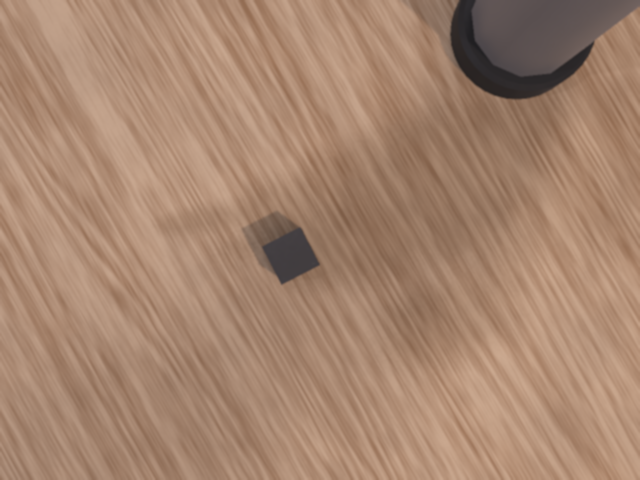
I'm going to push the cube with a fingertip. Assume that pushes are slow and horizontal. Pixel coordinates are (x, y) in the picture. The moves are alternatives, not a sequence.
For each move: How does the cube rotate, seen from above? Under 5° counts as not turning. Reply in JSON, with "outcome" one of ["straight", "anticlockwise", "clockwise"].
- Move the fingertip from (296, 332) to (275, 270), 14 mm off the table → {"outcome": "clockwise"}
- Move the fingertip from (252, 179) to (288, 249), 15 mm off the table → {"outcome": "straight"}
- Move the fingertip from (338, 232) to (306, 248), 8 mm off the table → {"outcome": "straight"}
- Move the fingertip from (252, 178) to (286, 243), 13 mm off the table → {"outcome": "straight"}
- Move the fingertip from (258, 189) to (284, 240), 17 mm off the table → {"outcome": "straight"}
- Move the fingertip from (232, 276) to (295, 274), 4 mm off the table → {"outcome": "anticlockwise"}
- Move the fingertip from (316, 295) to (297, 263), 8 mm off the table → {"outcome": "straight"}
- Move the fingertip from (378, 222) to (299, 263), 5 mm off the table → {"outcome": "clockwise"}
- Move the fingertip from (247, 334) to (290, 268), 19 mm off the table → {"outcome": "anticlockwise"}
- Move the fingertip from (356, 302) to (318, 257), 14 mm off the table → {"outcome": "anticlockwise"}
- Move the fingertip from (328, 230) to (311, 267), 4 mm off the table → {"outcome": "clockwise"}
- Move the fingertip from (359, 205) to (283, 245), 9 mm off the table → {"outcome": "anticlockwise"}
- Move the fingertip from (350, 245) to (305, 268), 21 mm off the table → {"outcome": "clockwise"}
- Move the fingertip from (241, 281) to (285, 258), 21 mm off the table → {"outcome": "straight"}
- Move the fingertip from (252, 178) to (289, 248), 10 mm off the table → {"outcome": "straight"}
